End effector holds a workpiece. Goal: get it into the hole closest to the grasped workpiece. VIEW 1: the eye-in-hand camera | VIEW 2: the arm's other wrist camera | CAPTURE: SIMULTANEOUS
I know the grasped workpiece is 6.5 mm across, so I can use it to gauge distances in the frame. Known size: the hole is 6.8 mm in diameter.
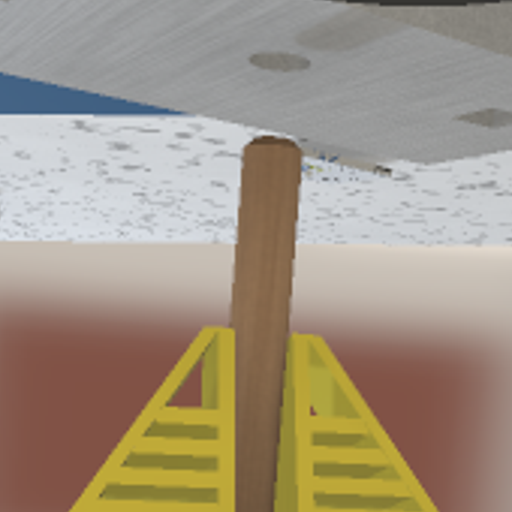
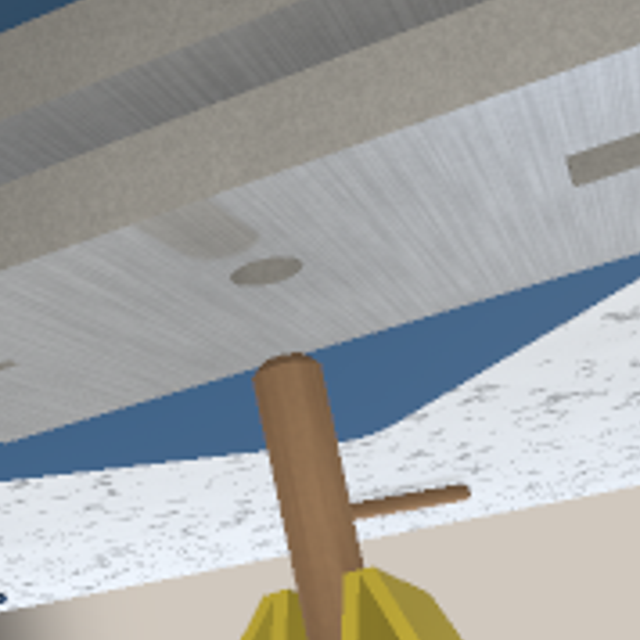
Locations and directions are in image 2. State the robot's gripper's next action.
It's lined up and straight, so guide it straight in.
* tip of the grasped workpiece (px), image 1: [273, 140]
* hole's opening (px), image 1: [279, 62]
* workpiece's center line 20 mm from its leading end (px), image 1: [259, 325]
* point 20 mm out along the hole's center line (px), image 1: [264, 248]
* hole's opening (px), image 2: [266, 272]
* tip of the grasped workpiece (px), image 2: [284, 360]
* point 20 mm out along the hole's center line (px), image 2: [311, 484]
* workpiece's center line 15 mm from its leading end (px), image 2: [318, 520]
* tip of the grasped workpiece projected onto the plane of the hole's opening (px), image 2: [265, 271]
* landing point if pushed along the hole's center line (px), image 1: [280, 61]
